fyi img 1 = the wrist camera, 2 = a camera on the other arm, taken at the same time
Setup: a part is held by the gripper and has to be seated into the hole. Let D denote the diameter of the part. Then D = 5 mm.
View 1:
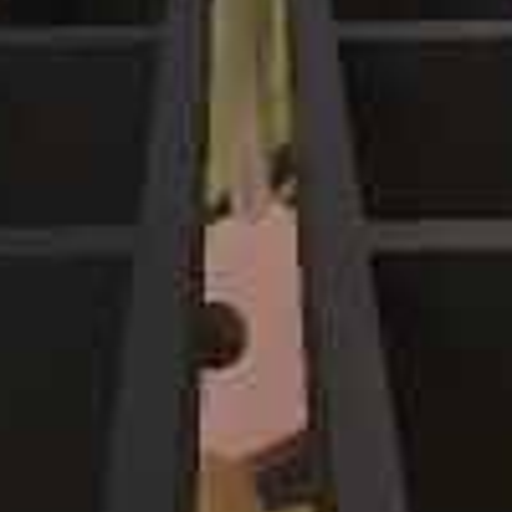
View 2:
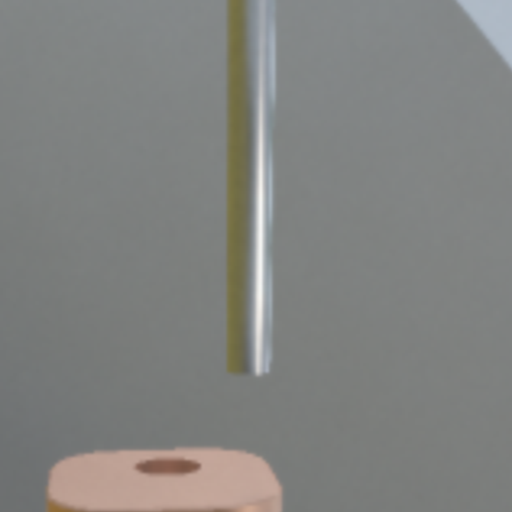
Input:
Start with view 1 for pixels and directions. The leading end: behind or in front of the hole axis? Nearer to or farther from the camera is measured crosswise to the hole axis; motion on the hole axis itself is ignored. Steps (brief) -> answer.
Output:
View 1: leading end at [250, 203], hole at [214, 335]
View 2: leading end at [247, 370], hole at [168, 466]
Let g be the gap along the axis, d the offset away from view 1's camera, and s the offset to the right in view 1
s ≈ 5.3 mm
In view 1 it looks 15.0 mm out along the axis: 0.25 g + 0.97 d - 0.05 s = 15.0
In view 2 it looks 10.9 mm out along the axis: 0.97 g - 0.09 d - 0.24 s = 10.9
Solving: g = 13.7 mm, d = 12.2 mm
Final answer: behind

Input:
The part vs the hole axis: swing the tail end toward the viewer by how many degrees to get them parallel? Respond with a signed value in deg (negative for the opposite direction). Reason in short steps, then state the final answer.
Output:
If it were straight, the part would be seen about 18° from end-on
It's seen about 18° from end-on
Its tail end leans 18 - 18 = 0°
Final answer: 0

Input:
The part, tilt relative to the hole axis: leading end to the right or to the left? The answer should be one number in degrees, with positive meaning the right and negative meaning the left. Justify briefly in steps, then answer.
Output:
Leading end at [250, 203]
50 mm back along its center line: [248, 41]
If it were straight, that would be at [248, 41]
The difference has a component of 0.0 px to the left
At about 9.82 px/mm, that's 0.0 / 9.82 = 0.0 mm
Its tail end leans asin(0.0 / 50) = 0° that way
Final answer: 0

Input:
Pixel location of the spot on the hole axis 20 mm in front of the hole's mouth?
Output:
[211, 290]

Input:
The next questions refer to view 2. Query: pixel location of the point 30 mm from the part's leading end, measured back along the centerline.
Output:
[249, 91]

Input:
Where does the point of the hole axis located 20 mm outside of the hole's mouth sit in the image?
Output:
[165, 308]

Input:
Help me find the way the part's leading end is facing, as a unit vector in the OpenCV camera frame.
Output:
[0.01, 0.95, 0.30]

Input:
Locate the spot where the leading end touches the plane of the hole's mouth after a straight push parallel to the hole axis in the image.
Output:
[246, 485]

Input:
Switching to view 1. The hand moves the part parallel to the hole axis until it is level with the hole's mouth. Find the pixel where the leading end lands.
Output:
[251, 237]
